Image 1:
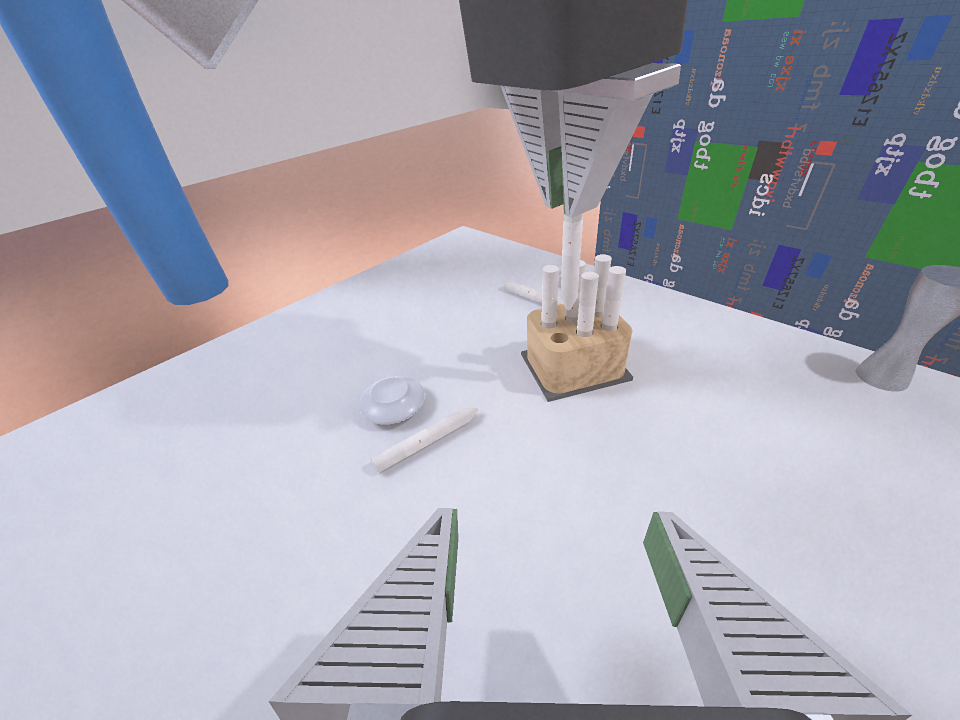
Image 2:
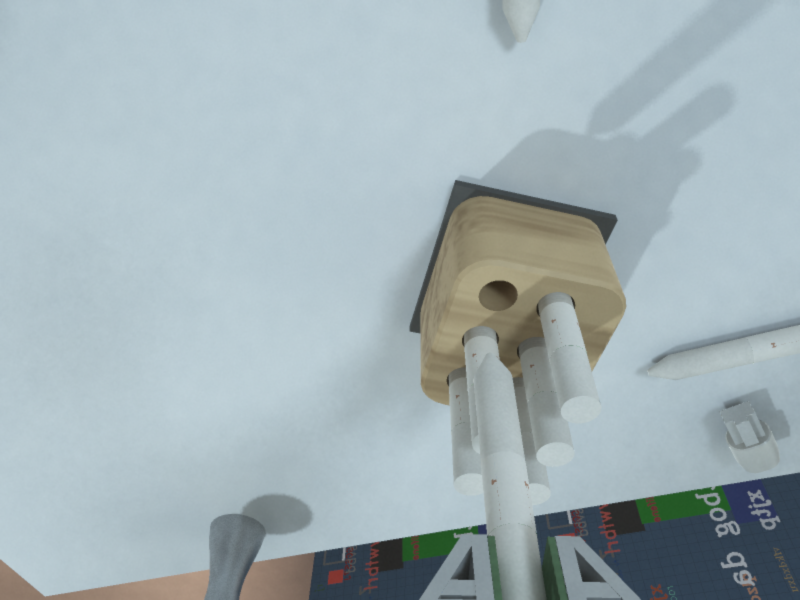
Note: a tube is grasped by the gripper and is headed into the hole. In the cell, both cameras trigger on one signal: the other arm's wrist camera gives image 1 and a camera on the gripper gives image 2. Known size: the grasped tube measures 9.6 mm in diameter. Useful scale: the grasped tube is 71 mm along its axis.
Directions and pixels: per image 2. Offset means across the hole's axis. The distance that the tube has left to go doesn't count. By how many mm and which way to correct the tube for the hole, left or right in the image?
4.3 mm right
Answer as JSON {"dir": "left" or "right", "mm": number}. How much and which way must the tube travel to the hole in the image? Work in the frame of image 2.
{"dir": "right", "mm": 4.3}
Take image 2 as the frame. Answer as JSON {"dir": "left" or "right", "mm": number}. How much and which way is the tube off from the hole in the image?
{"dir": "left", "mm": 4.3}
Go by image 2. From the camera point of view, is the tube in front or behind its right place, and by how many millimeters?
Behind, 1.9 mm
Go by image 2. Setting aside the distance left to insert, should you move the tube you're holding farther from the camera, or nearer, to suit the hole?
Nearer
